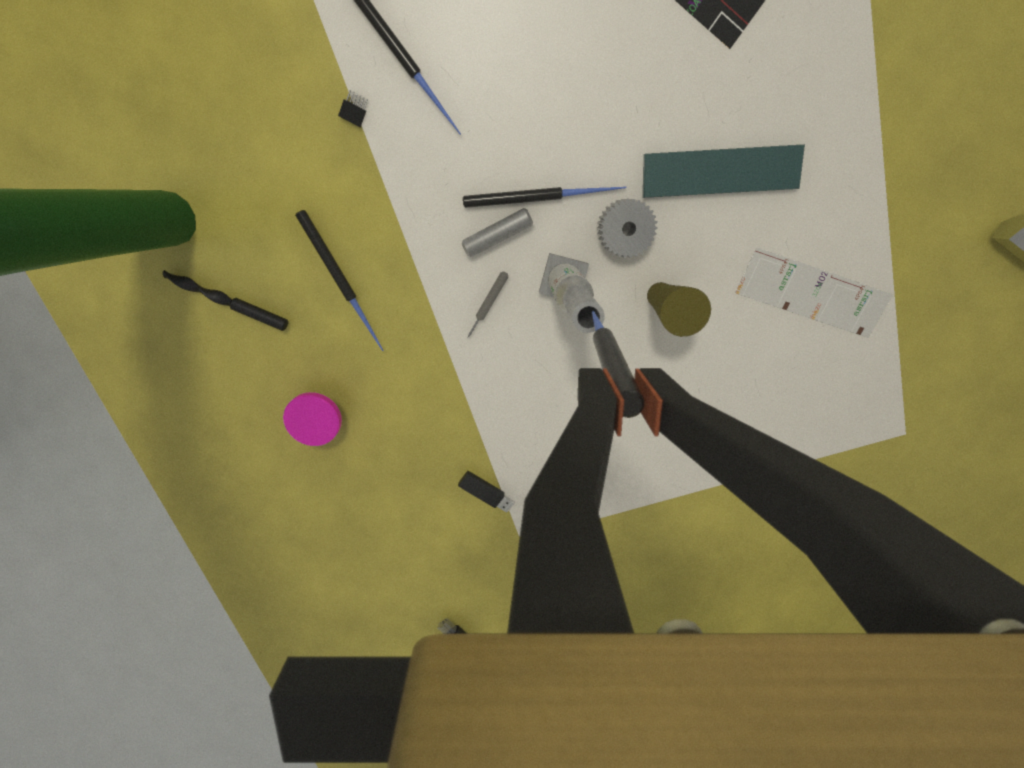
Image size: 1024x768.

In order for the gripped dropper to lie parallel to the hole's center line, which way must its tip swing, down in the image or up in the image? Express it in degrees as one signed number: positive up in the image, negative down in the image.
0

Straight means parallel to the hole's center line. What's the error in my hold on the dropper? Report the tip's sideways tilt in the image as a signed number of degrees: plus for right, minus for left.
4°

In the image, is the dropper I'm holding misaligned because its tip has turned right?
Yes

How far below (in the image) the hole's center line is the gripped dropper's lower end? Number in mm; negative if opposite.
-5

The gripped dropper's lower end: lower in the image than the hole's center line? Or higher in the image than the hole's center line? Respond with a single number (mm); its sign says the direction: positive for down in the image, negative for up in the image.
-5

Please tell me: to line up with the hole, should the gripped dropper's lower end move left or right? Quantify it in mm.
Left, 1 mm

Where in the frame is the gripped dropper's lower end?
[593, 312]

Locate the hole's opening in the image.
[588, 317]

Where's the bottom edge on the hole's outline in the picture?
[588, 328]

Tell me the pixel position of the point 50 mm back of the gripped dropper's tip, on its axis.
[603, 338]

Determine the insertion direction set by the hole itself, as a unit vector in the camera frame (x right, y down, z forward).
[0.00, -0.33, 0.94]

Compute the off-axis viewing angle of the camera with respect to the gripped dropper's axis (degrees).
14 degrees

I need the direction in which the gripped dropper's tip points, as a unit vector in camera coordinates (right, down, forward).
[0.06, -0.34, 0.94]

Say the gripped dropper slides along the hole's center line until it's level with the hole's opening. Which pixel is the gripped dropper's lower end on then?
[590, 308]

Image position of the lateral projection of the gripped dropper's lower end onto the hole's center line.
[591, 322]

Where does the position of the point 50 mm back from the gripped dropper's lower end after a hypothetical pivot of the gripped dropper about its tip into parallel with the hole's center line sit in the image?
[611, 338]
